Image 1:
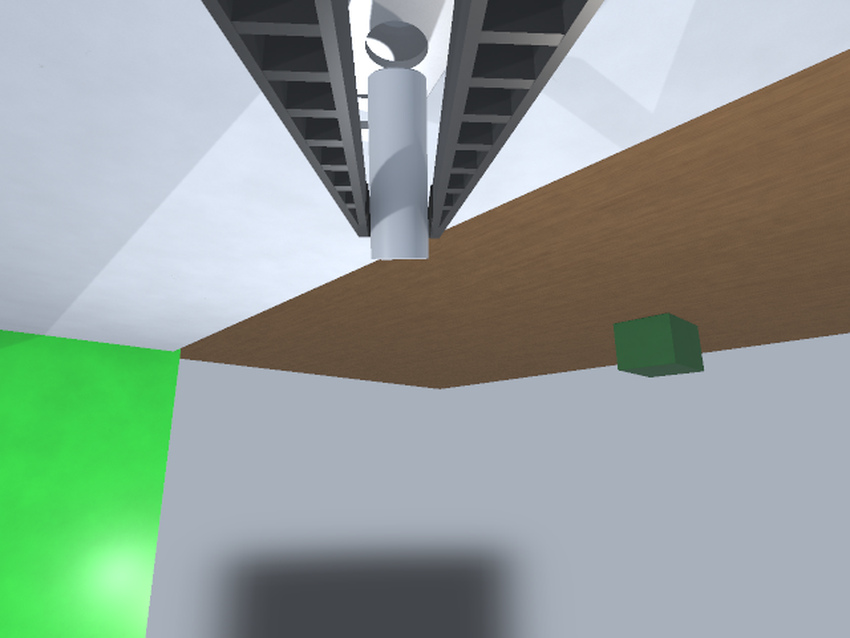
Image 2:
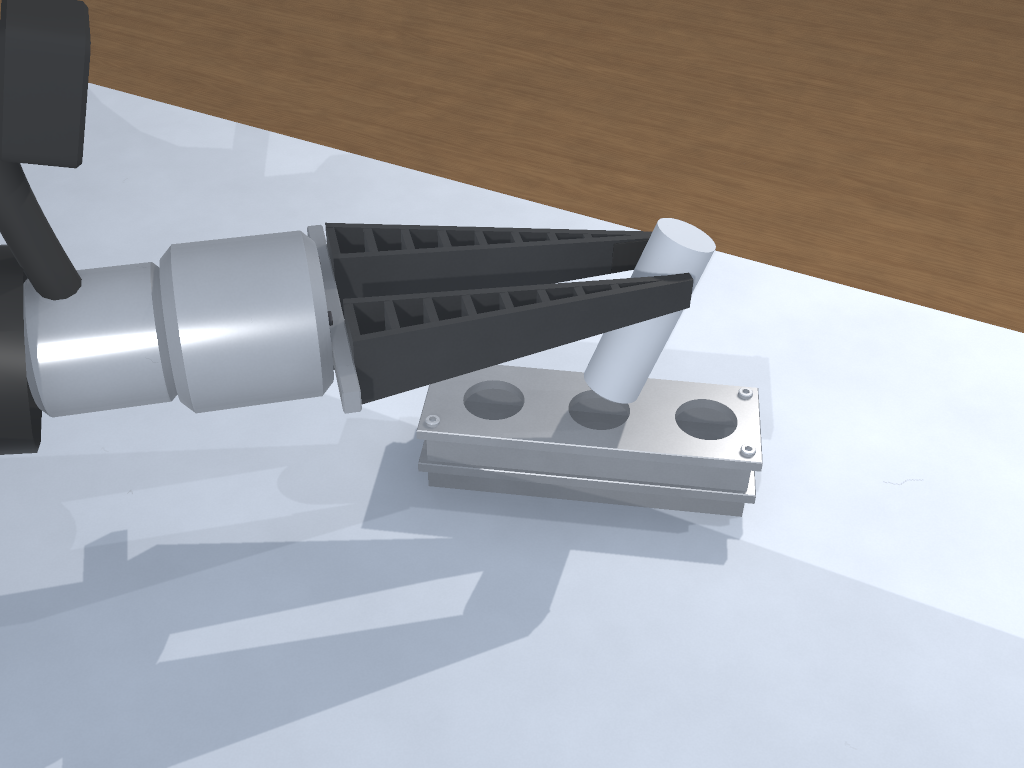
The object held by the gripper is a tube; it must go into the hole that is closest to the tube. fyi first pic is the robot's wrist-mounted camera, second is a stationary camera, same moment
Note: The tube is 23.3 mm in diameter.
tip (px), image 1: (396, 77)
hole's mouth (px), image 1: (396, 47)
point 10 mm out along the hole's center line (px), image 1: (396, 68)
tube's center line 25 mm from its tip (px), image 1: (398, 142)
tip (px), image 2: (610, 386)
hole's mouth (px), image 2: (599, 409)
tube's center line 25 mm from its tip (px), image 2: (635, 335)
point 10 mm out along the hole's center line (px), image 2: (600, 390)
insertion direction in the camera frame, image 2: [-0.02, 0.77, 0.64]
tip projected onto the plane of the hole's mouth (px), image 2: (608, 407)
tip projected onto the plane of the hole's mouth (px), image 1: (397, 54)
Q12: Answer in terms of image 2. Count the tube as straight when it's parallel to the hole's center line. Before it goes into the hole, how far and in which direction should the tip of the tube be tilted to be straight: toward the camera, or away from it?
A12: 9° away from the camera
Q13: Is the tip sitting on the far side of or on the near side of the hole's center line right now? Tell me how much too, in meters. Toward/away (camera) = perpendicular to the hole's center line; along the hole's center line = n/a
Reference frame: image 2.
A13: 0.0015 m to the far side
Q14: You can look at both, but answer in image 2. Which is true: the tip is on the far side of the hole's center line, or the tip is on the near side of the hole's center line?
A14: far side
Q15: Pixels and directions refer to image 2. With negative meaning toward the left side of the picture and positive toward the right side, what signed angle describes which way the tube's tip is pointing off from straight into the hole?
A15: -19°
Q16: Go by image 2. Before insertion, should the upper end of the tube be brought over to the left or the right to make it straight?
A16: left
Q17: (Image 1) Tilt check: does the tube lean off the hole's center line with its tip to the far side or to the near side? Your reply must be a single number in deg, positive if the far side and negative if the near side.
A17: -21
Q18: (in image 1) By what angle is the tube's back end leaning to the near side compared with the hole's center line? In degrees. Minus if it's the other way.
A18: -21
